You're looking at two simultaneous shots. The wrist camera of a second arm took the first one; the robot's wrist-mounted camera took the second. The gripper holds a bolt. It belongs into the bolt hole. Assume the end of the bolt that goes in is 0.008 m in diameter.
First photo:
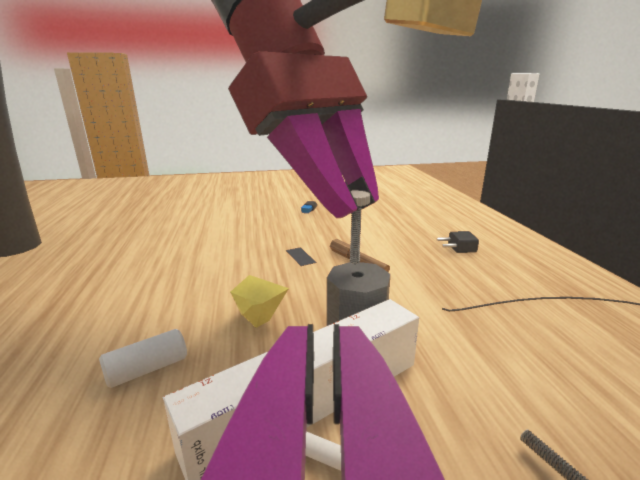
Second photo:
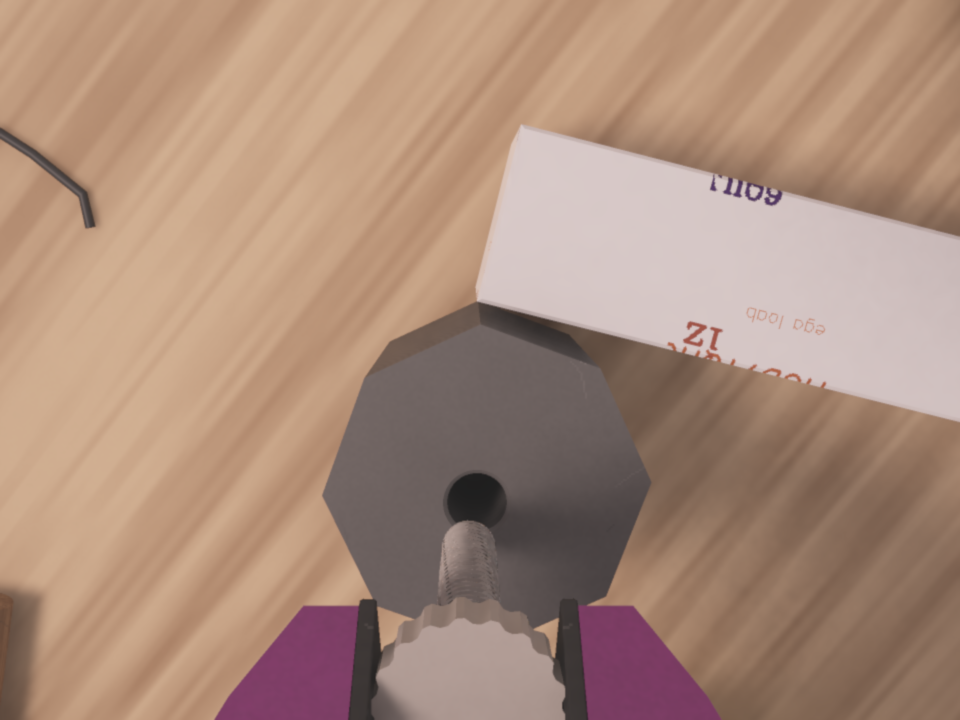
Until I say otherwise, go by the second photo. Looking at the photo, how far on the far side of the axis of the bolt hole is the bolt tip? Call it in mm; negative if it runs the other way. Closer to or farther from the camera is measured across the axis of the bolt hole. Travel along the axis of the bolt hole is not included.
+4.1
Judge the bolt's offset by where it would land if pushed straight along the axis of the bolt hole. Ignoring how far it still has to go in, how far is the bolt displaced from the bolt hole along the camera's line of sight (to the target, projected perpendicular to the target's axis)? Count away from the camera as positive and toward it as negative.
+4.1 mm
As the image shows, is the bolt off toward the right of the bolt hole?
No
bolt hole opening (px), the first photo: (357, 274)
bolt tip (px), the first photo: (354, 262)
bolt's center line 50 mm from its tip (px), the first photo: (356, 201)
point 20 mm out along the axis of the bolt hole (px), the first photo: (358, 251)
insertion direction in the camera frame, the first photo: [0.00, 0.92, 0.39]
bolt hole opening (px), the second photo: (477, 503)
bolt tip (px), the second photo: (468, 545)
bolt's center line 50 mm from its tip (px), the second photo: (468, 690)
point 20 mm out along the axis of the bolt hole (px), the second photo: (478, 540)
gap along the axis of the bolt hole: 8.6 mm
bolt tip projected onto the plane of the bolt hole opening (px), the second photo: (468, 529)
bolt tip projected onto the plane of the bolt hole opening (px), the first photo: (354, 272)
